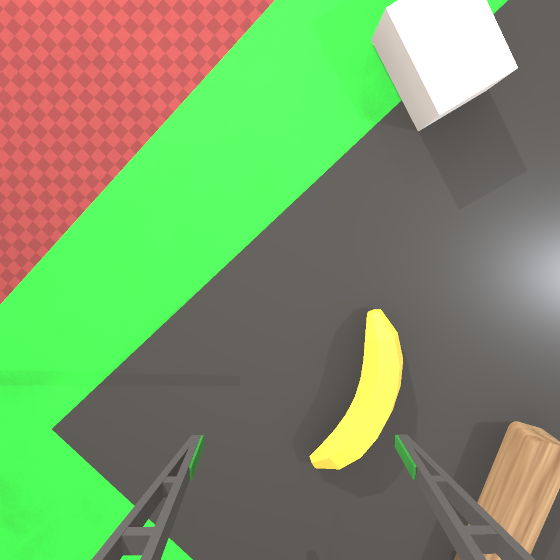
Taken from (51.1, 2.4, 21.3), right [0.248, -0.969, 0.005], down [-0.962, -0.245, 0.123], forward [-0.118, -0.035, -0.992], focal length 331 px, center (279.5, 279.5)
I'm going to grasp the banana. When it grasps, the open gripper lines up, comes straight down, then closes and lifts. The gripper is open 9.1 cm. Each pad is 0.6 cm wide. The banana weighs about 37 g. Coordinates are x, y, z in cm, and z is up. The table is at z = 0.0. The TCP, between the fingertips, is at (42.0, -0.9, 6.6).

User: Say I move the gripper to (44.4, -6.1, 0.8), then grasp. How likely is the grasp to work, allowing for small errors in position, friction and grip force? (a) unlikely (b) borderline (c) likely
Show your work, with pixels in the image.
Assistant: Open fingertips: (311, 371) and (451, 371)
Their height above the table: 0.8 cm
Way in: clear.
The fingers overlap it by 1.5 cm from their tips.
Width at the pads: 2.5 cm
Once gripped, the pads press on it about 5° from head-on.
Weight: about 37 g
Center of mass: (366, 400), 2.1 cm horizontally from the middle of where it's gripped
The pads can hold that.
Answer: c

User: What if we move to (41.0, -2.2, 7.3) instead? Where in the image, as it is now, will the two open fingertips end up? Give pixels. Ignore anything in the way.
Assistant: (221, 478) and (419, 477)

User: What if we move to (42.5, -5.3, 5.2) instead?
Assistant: (294, 436) and (468, 435)

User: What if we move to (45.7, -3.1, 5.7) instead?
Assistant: (268, 372) and (453, 372)

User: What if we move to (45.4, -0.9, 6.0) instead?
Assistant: (221, 371) and (410, 371)
